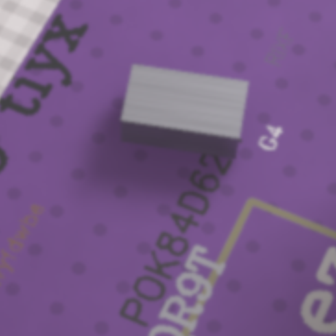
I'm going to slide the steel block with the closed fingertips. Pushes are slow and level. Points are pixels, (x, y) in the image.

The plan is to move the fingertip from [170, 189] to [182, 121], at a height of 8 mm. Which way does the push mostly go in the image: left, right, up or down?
up

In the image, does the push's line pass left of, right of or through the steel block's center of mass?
Through it

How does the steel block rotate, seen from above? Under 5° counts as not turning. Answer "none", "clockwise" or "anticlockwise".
none
